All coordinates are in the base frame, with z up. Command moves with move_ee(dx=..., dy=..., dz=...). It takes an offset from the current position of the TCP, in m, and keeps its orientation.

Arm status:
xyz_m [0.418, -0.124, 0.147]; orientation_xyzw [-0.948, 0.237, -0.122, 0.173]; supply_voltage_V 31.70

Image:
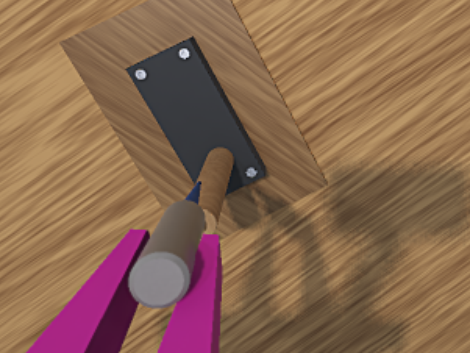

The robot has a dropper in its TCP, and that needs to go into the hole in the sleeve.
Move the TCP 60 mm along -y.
move_ee(dx=0.000, dy=-0.060, dz=0.000)
